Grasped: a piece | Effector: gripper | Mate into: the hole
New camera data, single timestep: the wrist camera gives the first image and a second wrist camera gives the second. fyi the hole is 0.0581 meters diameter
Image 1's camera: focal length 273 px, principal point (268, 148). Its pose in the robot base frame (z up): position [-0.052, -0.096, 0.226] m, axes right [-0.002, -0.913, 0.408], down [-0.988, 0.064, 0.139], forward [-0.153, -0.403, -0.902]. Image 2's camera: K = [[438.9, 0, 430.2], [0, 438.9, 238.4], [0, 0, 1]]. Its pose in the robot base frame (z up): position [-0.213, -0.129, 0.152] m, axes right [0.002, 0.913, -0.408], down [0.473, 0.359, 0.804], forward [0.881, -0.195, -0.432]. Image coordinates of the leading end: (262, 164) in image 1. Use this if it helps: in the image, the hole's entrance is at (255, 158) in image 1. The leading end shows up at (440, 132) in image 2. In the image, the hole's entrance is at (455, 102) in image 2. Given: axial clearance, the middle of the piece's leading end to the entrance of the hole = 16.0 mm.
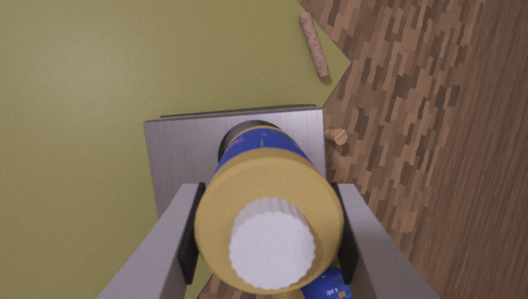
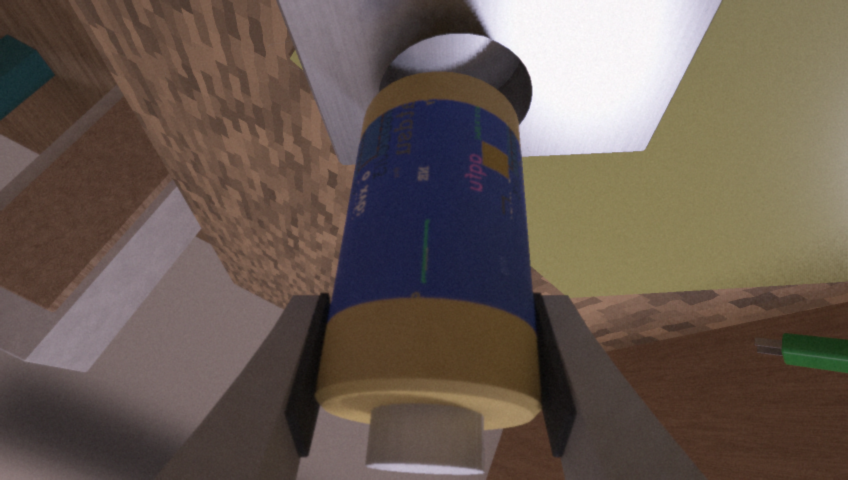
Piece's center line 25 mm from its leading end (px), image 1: (264, 174)
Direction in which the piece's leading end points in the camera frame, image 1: [-0.05, -0.21, 0.98]
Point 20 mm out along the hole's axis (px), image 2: (456, 142)
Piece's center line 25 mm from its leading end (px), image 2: (438, 187)
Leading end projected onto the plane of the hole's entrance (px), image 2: (440, 101)
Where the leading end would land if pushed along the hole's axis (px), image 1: (263, 159)

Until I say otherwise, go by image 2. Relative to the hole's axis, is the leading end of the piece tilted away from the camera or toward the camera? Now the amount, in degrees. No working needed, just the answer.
1° away

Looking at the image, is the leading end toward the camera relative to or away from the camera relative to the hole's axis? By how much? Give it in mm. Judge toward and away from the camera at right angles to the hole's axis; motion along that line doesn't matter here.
1 mm toward

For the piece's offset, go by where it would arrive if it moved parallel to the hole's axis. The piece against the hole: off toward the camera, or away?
toward the camera

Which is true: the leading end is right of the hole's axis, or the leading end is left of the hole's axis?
Left

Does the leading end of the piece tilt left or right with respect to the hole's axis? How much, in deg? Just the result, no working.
3° right

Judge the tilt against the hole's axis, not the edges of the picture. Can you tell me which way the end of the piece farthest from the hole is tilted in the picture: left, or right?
Left
